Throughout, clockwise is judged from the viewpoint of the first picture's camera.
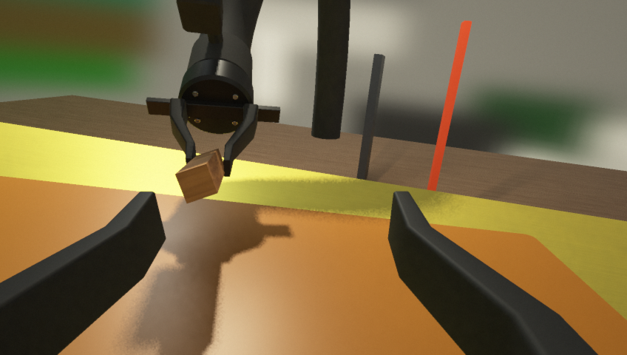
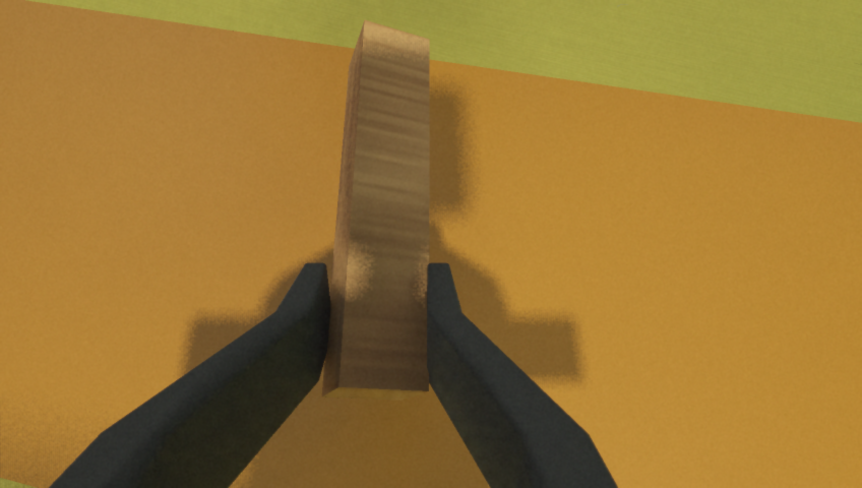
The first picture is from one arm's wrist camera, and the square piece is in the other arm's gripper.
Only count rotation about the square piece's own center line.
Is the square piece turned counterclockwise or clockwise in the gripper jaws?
Counterclockwise

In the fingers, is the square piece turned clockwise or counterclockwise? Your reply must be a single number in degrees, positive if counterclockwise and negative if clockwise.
+21.4
